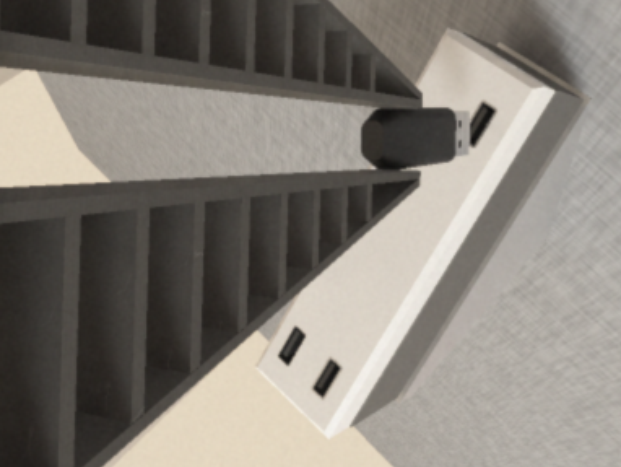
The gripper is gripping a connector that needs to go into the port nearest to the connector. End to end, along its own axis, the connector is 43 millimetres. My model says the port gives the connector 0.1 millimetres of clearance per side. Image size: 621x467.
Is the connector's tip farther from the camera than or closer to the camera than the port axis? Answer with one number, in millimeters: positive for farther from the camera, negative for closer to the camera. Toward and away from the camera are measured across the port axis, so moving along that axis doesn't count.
0.2

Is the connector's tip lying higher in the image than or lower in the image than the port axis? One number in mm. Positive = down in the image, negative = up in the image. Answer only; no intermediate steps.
2.9

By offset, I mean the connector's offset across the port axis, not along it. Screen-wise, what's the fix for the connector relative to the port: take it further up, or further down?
Take it further up on the screen.

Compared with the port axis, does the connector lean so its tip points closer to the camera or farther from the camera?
Closer

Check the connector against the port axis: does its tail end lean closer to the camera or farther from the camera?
Farther

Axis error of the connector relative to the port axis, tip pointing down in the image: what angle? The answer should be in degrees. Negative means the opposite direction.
-5

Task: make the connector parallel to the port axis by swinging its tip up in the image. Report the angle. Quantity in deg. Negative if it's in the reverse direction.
-5

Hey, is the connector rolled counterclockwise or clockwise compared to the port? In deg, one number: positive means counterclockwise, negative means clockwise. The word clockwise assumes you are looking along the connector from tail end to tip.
31

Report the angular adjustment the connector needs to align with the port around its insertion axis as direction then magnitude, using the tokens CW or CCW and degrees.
CW 31

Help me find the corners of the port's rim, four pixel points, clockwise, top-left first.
(482, 101), (496, 110), (474, 146), (461, 137)

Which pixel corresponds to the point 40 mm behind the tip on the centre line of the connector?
(379, 139)

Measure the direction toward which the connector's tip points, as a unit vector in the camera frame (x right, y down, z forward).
[0.50, -0.05, 0.86]

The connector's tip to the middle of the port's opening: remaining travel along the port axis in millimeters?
10.6 mm

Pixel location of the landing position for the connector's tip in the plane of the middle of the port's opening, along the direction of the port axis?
(476, 134)
